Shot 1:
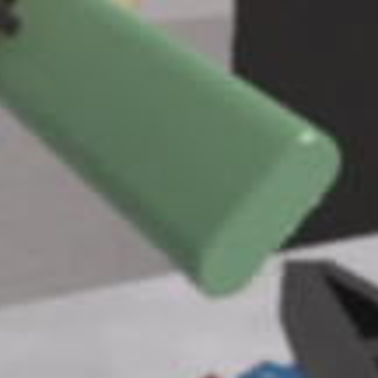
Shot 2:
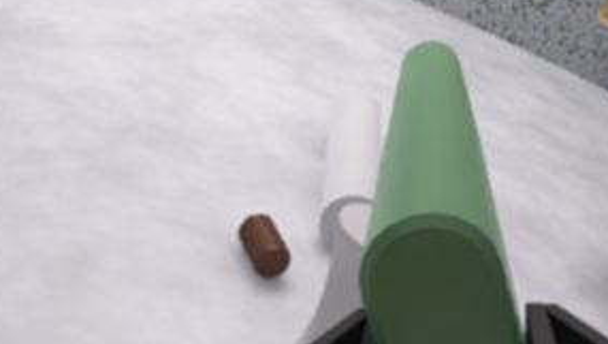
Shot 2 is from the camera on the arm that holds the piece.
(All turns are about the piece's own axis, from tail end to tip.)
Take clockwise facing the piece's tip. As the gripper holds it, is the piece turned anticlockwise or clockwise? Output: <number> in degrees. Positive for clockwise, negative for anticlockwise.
13
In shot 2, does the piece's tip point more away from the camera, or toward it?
Away
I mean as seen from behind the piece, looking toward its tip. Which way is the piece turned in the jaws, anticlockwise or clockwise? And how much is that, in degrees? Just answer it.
13° anticlockwise
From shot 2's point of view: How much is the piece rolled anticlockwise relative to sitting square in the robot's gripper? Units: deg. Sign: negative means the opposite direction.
13
